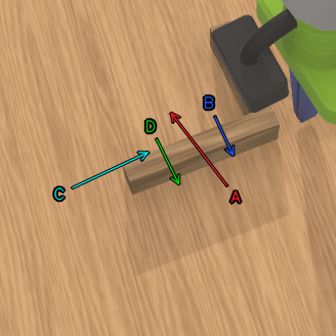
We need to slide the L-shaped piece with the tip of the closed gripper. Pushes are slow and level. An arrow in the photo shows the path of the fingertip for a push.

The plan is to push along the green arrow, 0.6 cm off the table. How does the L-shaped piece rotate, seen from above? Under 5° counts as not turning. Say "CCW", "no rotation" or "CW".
CCW

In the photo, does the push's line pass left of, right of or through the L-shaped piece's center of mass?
Left of it

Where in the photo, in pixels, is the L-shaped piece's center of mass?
[217, 119]

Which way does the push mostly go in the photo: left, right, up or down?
down

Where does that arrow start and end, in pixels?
From [156, 139] to [178, 183]
